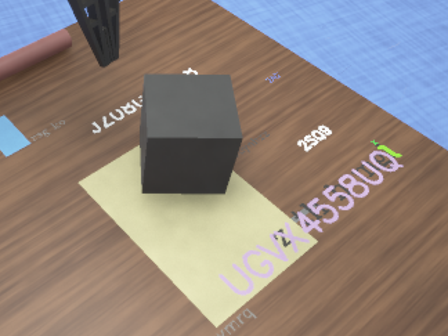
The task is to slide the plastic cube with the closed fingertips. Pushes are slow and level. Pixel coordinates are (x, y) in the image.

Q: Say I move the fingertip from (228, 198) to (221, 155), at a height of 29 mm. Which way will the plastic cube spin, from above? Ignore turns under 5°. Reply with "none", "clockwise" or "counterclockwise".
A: counterclockwise
